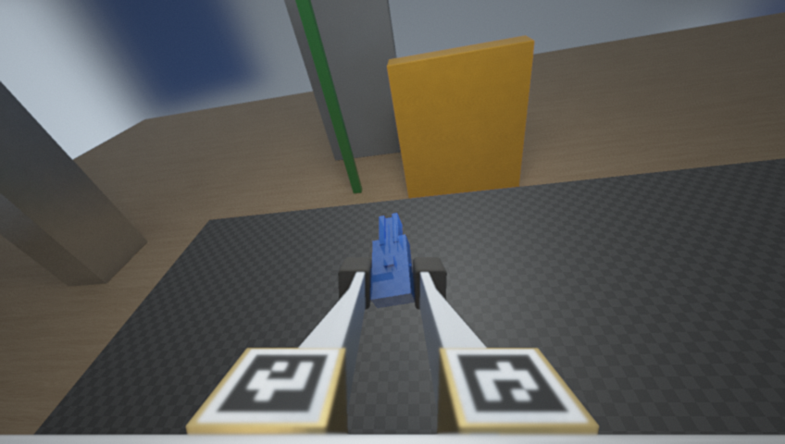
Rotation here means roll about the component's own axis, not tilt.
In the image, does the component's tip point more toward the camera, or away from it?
Away

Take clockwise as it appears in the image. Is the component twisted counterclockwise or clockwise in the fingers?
Counterclockwise

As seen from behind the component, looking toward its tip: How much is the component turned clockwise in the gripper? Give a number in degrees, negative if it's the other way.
-16

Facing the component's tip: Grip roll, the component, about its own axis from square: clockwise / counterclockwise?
Clockwise
